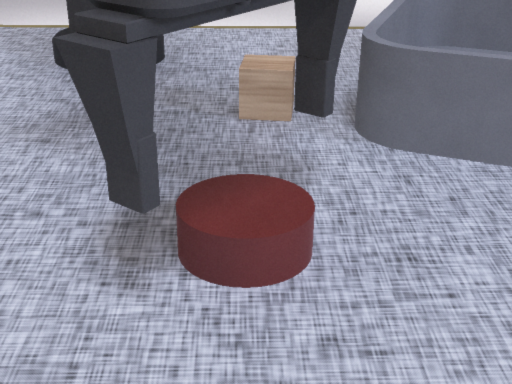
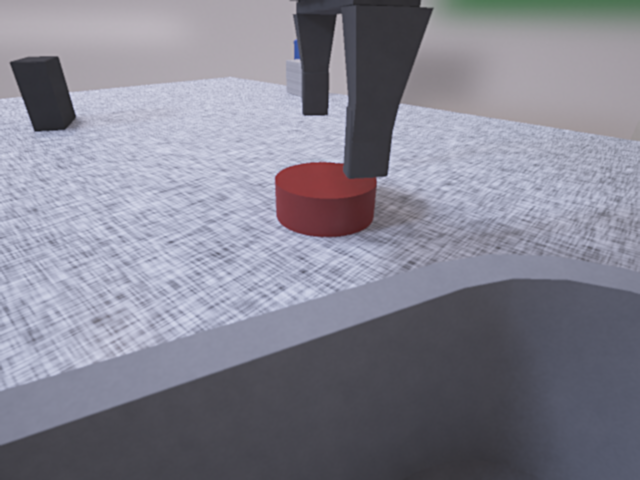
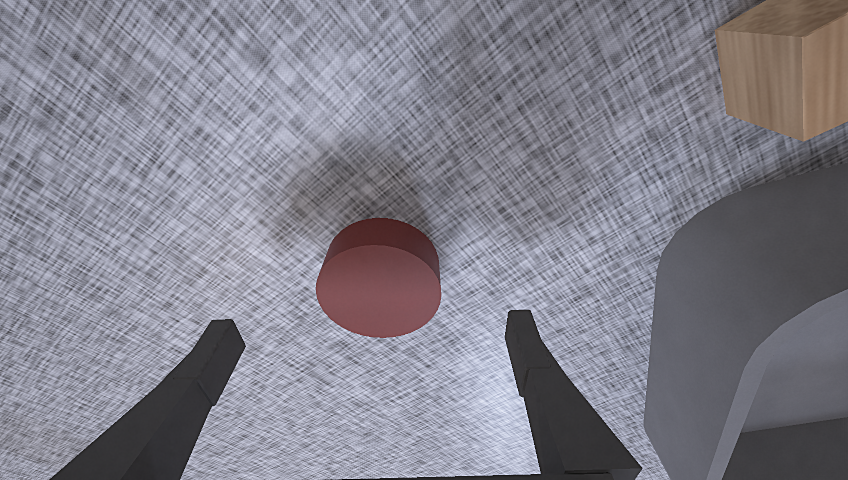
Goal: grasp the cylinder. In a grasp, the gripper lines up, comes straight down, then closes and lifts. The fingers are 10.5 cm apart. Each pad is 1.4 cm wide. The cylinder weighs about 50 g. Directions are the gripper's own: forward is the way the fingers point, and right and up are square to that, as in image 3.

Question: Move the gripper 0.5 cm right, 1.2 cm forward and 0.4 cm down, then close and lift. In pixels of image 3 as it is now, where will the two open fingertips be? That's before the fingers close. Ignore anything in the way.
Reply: (266, 315) and (510, 307)

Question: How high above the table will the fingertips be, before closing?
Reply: 3.2 cm

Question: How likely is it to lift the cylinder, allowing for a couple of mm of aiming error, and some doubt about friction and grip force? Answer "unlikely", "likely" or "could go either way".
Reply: unlikely

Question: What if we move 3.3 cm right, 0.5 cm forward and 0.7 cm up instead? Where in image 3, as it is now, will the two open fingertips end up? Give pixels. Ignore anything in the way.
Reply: (323, 309) and (590, 300)
